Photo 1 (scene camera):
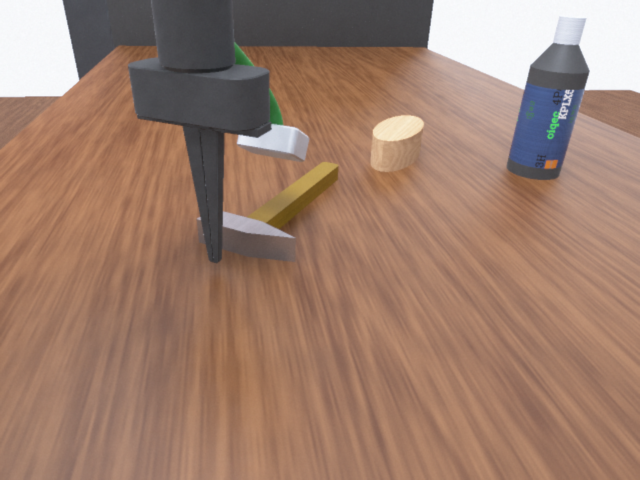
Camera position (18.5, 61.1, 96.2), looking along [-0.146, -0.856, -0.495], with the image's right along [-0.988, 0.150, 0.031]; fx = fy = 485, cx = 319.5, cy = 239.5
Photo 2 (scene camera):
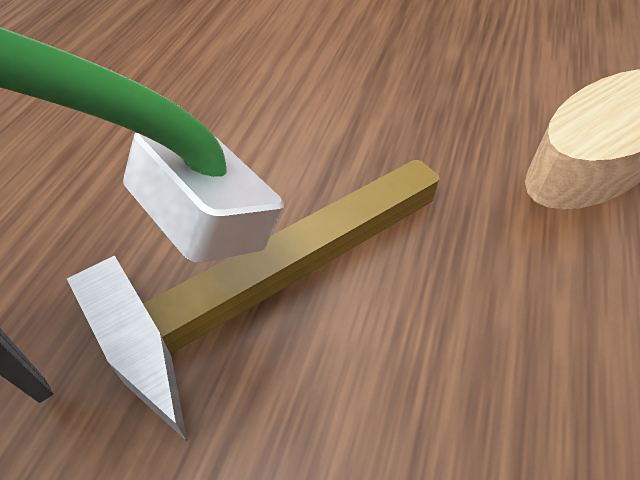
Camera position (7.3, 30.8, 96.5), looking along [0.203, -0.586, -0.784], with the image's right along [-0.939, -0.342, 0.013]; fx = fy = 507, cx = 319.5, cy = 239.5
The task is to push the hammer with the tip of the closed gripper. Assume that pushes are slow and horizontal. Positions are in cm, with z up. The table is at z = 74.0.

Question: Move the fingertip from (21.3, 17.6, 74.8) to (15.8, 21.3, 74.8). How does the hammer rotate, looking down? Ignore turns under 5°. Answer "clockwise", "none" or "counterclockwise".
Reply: clockwise
